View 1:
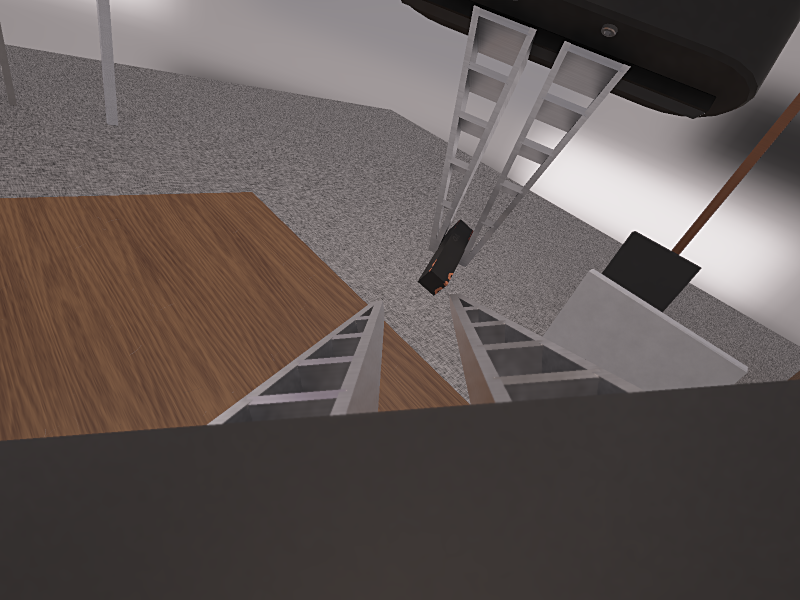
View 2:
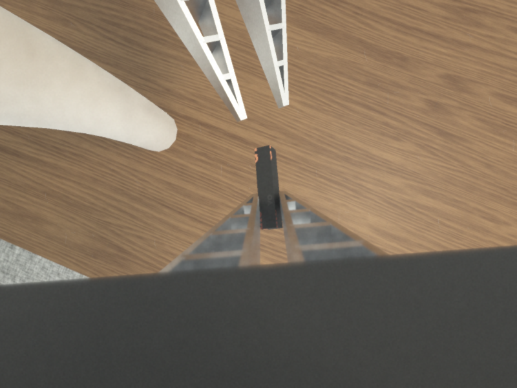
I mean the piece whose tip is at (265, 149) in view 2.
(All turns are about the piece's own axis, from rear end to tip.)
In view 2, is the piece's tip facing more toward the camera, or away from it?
away
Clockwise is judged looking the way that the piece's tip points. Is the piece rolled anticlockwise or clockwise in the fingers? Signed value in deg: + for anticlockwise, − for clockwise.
21
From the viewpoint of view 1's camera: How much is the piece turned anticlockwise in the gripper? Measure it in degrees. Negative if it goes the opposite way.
-21
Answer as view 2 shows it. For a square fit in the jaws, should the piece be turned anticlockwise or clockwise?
clockwise
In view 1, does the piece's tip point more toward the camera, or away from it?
toward
